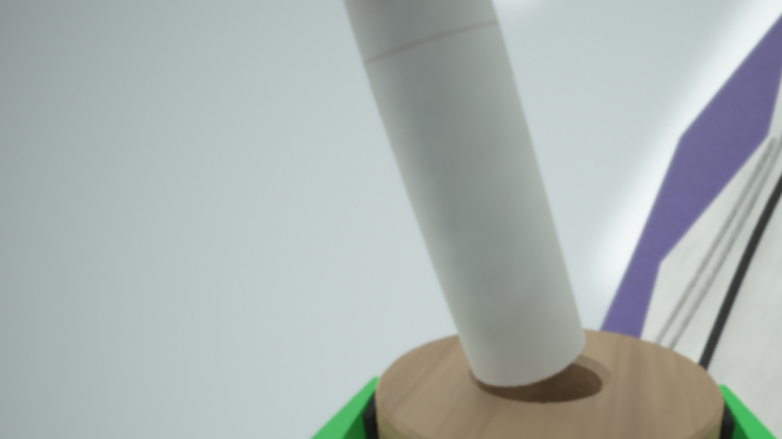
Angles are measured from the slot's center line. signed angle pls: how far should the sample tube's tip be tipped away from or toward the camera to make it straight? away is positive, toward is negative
-11°
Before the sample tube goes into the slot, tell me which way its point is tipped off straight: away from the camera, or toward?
Away
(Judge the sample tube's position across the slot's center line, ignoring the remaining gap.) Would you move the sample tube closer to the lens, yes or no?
No
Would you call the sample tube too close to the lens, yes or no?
Yes
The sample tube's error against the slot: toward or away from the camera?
Toward
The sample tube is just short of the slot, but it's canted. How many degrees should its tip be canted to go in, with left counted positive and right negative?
+17°
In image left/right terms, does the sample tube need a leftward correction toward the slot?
No
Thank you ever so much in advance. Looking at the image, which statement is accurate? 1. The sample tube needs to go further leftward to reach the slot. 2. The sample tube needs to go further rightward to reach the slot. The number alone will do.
2
